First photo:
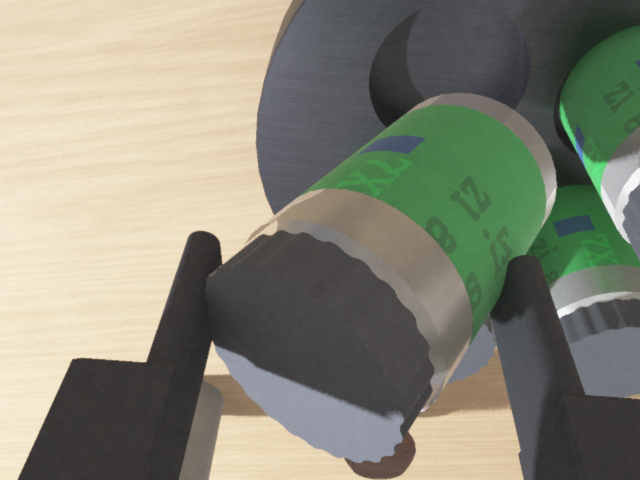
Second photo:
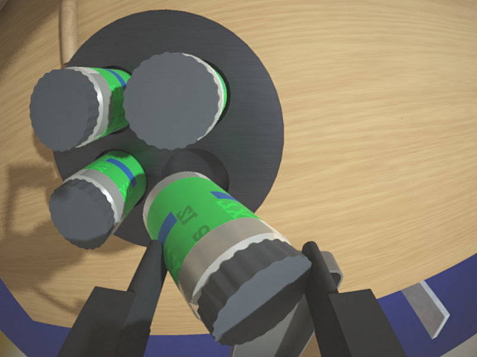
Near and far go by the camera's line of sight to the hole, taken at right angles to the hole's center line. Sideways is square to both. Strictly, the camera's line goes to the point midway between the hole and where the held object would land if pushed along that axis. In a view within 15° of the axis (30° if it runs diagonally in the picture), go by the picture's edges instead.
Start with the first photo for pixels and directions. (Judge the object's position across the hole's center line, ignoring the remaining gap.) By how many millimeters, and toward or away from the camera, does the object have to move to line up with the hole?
2.6 mm toward the camera.

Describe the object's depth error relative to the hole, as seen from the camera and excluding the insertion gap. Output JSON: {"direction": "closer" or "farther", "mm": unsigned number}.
{"direction": "farther", "mm": 2.6}

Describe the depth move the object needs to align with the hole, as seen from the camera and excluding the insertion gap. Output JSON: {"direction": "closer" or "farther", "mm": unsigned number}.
{"direction": "closer", "mm": 2.6}

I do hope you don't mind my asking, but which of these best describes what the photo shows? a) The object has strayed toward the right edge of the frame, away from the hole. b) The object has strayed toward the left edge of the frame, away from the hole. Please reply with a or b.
b

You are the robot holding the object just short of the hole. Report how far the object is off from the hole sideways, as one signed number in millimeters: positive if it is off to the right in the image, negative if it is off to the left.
-1.2 mm

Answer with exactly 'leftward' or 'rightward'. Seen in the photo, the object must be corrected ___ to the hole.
rightward

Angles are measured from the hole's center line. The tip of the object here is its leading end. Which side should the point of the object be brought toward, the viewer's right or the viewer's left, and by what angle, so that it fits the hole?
The viewer's left, 27.8°

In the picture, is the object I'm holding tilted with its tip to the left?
No

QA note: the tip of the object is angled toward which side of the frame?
Right

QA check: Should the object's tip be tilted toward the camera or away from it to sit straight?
The tip should be tilted 17.5° toward the camera.
